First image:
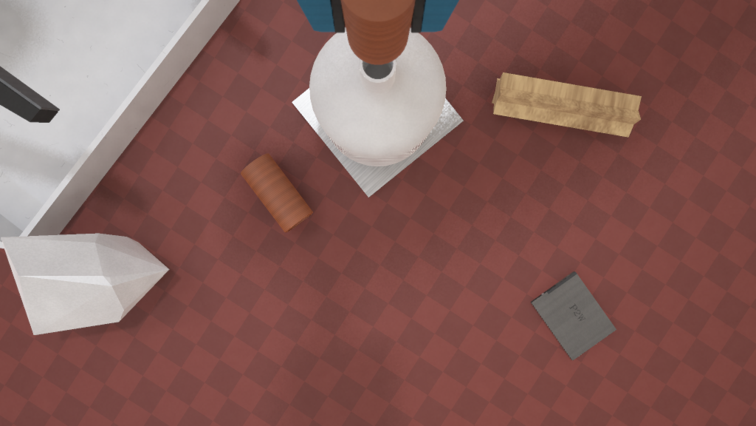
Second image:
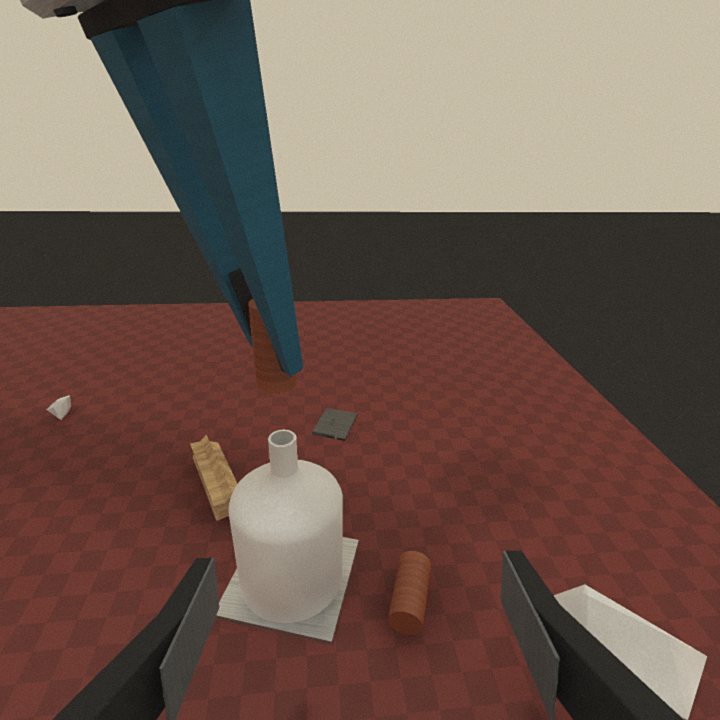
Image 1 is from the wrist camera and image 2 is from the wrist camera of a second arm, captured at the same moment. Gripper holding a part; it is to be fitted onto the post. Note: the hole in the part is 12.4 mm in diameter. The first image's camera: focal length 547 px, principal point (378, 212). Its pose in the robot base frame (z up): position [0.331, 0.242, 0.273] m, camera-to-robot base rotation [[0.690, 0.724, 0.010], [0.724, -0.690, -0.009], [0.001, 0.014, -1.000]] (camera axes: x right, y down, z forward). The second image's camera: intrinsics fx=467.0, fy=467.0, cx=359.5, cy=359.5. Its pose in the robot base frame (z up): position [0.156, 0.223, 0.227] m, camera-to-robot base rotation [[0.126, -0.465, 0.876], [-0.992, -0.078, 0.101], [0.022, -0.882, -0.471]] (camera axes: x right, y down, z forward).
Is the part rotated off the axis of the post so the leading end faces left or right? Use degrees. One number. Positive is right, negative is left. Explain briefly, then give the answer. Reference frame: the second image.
Leading end at (276, 383)
10 mm back along its center line: (275, 359)
If it were straight, that would be at (275, 359)
The difference has a component of 0.0 px left
At about 2.81 px/mm, that's 0.0 / 2.81 = 0.0 mm
Its top leans asin(0.0 / 10) = 0° that way
Answer: 0
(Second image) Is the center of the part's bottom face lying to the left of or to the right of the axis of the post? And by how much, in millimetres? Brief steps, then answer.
Leading end at (276, 383), post at (282, 437)
Gap along the axis ≈ 25.5 mm
Pushed straight on, it lands at (280, 438)
Its miss has a component of 1.3 px left
Scale that way ≈ 2.55 px/mm
Offset = 1.3 / 2.55 = 0.5 mm
Answer: 0.5 mm left
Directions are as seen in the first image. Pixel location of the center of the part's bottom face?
(377, 34)
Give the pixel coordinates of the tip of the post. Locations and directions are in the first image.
(377, 63)
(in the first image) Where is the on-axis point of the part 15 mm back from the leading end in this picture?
(377, 13)
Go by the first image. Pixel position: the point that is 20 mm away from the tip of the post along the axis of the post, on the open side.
(377, 43)
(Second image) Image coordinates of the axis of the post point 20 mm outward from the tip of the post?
(279, 395)
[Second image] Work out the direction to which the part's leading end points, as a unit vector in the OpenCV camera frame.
[-0.02, 0.88, 0.47]
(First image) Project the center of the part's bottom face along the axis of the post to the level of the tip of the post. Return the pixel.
(377, 61)
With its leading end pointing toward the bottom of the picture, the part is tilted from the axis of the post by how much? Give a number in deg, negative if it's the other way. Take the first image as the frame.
0
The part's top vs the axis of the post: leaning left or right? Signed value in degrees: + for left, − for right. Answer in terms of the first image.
0
